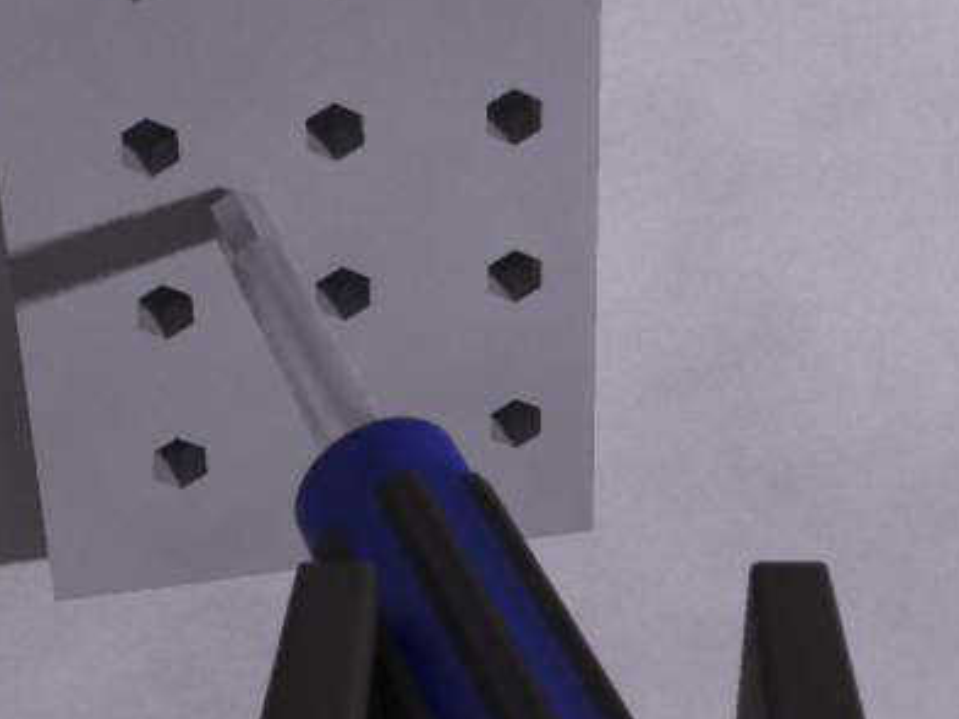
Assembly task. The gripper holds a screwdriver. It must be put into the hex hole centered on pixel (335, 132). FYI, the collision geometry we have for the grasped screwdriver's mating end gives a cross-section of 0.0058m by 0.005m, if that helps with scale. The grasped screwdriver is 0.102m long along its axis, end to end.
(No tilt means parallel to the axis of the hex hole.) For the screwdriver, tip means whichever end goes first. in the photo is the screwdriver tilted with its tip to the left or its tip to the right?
left

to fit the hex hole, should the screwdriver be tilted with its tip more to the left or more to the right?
right

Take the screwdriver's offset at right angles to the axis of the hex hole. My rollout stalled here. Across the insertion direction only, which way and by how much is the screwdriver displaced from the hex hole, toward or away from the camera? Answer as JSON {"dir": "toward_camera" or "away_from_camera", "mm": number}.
{"dir": "away_from_camera", "mm": 7.1}

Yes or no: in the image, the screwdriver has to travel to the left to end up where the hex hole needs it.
No

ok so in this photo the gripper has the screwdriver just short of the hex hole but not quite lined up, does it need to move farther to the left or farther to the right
farther to the right

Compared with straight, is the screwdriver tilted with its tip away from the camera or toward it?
It's tilted with its tip toward the camera.

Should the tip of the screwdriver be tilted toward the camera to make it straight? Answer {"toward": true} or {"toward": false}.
{"toward": false}

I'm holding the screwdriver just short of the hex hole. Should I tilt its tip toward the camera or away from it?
Away from the camera.
